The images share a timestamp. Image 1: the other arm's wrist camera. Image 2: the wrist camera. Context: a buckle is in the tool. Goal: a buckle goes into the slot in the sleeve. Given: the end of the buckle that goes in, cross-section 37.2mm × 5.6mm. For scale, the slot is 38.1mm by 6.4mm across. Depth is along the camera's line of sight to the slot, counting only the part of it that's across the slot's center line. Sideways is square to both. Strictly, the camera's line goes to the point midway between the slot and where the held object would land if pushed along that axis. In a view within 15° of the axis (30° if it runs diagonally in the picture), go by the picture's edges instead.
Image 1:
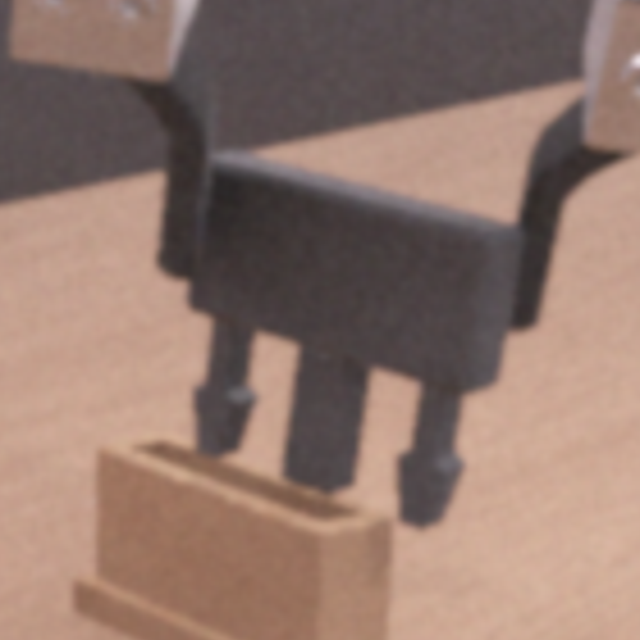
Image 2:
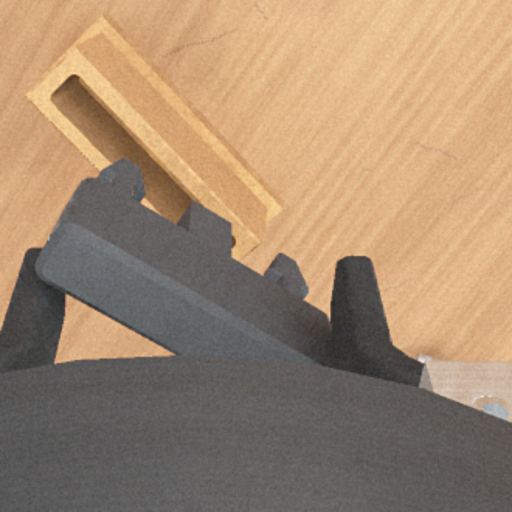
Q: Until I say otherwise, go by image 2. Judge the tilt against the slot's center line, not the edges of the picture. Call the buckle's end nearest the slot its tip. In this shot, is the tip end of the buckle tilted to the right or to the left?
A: It's tilted to the left.
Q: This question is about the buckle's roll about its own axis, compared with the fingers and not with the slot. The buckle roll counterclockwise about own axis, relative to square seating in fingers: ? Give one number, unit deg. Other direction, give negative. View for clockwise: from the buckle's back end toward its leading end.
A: -31
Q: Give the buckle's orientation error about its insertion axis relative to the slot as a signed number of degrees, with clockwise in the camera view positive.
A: -14°
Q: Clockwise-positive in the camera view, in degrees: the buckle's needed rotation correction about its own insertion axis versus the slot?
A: 14°
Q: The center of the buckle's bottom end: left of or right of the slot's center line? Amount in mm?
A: 12 mm right
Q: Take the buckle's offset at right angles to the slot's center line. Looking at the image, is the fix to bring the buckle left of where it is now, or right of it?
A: The fix is to bring it left.
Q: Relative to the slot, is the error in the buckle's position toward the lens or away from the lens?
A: Away from the lens
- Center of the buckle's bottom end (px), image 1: [316, 485]
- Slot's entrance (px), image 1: [239, 478]
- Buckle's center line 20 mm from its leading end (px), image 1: [339, 327]
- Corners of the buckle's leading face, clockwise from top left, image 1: [192, 451], [219, 442], [446, 521], [421, 531]
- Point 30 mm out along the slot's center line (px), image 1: [246, 242]
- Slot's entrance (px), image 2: [145, 171]
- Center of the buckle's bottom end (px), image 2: [203, 224]
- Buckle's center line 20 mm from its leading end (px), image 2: [199, 276]
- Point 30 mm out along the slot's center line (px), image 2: [100, 236]
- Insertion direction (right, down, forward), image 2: [0.07, -0.31, 0.95]
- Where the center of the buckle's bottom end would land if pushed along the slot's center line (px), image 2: [204, 219]
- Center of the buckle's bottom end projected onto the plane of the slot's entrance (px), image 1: [316, 501]
